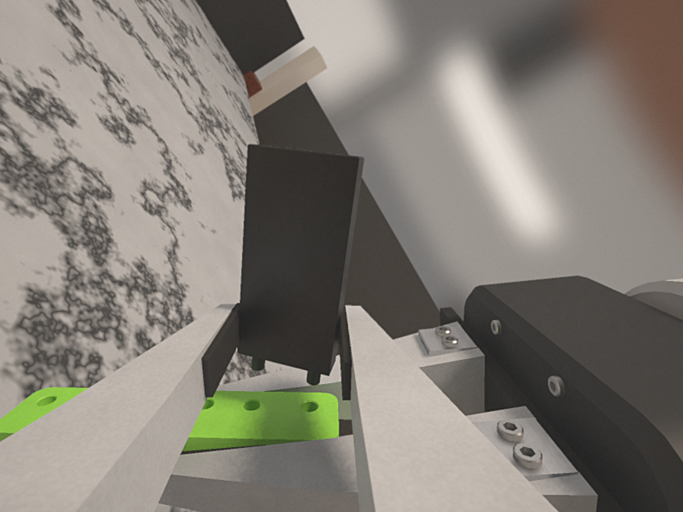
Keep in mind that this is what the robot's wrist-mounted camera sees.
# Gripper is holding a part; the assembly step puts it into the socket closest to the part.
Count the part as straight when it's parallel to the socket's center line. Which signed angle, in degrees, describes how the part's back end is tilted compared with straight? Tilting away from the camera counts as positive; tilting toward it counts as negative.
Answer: -2°
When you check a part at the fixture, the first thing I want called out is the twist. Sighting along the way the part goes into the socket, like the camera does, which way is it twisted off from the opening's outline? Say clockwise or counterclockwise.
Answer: clockwise
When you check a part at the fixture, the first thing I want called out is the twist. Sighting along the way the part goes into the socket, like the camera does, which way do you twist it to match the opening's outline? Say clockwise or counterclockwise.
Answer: counterclockwise
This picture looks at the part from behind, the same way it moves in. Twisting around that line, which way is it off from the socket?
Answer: Clockwise.
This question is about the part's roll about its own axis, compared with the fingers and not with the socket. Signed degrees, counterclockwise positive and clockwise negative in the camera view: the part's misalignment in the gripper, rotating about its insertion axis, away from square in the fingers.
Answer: -13°
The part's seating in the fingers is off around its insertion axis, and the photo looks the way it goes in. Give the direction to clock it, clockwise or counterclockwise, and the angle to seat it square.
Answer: counterclockwise, 13°
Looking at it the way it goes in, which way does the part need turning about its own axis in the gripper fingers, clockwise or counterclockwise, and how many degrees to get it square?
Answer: 13° counterclockwise
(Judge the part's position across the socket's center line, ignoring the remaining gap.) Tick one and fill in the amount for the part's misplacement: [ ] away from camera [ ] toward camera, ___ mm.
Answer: Away from camera, 1 mm
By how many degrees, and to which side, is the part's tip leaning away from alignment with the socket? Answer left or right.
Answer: 6 degrees, left
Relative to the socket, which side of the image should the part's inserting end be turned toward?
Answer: Right
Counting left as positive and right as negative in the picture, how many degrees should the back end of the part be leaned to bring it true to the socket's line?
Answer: 6°
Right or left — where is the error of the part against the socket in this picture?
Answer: Right
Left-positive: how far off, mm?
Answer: -2 mm
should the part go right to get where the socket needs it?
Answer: no
